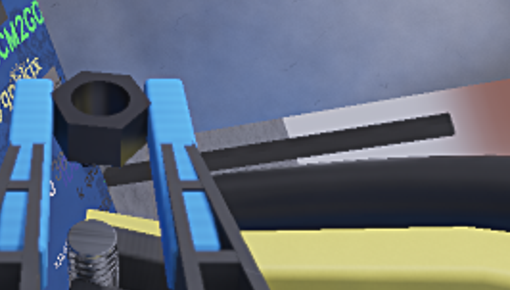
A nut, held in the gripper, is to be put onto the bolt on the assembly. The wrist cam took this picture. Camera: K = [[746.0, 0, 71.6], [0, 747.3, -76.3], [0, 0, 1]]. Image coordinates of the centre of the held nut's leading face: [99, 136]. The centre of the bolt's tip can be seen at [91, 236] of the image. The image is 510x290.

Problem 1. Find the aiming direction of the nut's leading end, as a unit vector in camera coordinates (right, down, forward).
[0.00, 0.92, 0.39]
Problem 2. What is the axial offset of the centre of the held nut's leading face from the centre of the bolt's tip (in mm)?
20.7 mm
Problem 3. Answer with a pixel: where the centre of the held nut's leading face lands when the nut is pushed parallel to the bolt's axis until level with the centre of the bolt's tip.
[103, 224]
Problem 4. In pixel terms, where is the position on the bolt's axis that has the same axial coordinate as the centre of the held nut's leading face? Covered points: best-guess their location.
[87, 147]
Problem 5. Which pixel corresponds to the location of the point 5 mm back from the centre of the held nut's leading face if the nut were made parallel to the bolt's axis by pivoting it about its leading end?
[98, 113]
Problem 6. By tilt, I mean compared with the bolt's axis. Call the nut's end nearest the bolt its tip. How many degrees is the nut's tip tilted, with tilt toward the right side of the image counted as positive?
-3°
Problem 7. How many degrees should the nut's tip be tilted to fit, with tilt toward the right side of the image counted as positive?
3°
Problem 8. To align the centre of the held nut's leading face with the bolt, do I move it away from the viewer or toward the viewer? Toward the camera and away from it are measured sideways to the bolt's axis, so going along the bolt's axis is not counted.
Toward
